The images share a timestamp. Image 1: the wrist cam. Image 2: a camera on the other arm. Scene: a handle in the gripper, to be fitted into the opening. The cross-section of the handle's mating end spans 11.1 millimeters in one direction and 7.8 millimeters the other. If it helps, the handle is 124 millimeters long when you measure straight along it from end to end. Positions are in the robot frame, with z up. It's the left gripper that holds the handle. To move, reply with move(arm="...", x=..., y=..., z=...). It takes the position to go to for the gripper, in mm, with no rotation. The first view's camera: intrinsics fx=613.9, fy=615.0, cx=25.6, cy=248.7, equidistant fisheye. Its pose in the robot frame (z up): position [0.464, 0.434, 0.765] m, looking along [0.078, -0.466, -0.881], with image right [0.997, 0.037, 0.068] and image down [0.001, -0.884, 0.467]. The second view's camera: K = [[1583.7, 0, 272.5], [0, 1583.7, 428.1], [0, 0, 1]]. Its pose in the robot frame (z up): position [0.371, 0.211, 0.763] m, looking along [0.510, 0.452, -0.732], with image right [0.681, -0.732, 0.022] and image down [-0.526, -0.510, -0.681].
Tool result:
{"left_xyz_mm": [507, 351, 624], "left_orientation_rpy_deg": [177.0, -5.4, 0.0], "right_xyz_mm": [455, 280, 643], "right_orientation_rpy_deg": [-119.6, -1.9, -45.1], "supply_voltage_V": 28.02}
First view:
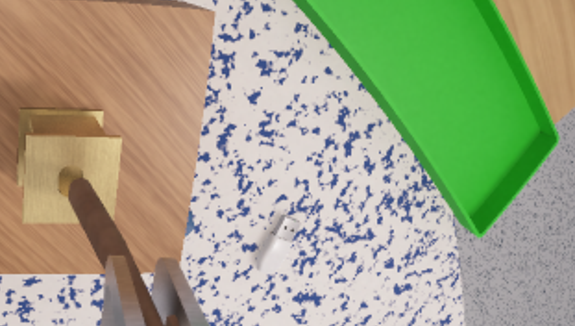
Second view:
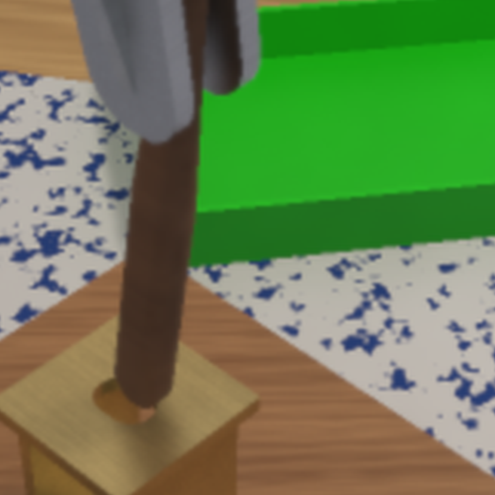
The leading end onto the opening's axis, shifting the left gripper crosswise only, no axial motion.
move(arm="left", x=505, y=353, z=624)
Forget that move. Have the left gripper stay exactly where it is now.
move(arm="left", x=507, y=351, z=624)
